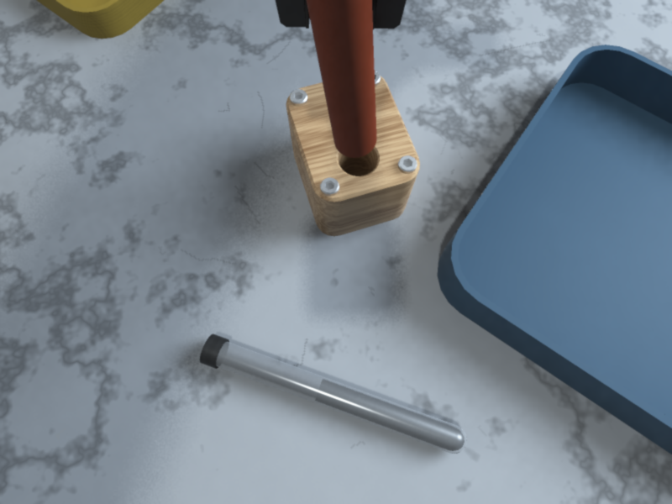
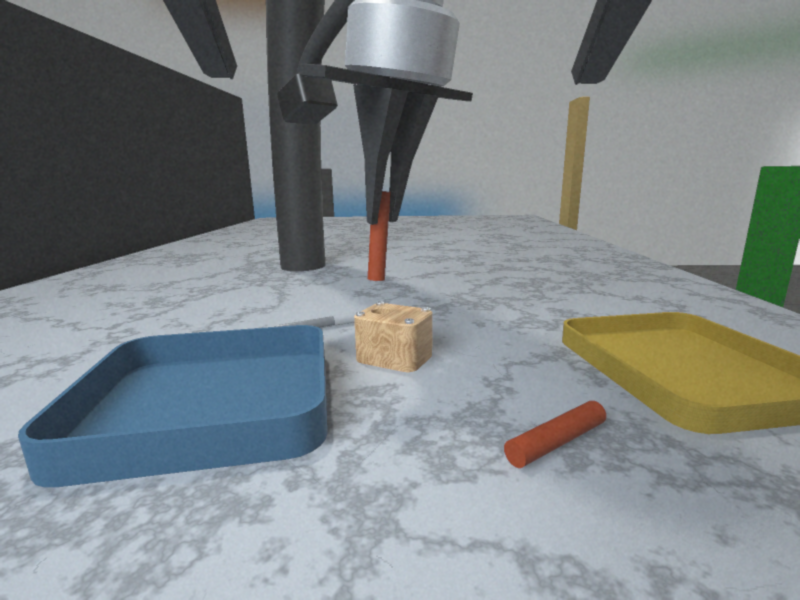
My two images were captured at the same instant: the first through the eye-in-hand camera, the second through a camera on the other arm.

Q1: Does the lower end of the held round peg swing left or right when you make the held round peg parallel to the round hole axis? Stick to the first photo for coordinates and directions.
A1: left

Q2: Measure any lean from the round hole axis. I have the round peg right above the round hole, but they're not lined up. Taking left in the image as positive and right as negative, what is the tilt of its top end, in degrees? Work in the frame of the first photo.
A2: 6°

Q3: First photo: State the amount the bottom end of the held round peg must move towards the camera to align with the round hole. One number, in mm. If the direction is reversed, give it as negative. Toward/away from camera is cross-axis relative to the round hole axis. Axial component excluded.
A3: -7

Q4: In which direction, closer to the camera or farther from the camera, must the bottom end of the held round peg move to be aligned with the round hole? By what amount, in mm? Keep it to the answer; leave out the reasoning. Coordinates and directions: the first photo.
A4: farther, 7 mm

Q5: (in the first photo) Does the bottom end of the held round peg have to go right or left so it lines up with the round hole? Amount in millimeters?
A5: right, 1 mm
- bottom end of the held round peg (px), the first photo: [355, 139]
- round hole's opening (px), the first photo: [358, 157]
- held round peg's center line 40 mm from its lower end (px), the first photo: [343, 35]
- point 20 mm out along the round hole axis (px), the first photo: [361, 124]
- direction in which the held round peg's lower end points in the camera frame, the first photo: [0.11, 0.33, 0.94]
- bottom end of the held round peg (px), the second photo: [376, 279]
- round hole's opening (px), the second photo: [381, 310]
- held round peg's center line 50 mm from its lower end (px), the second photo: [380, 209]
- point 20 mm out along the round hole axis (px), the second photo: [380, 284]
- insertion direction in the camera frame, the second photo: [0.02, 0.96, 0.28]
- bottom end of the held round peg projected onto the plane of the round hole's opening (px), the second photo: [377, 308]
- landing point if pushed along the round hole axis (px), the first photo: [352, 174]

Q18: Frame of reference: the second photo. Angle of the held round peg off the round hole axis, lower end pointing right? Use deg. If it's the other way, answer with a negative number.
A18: -5
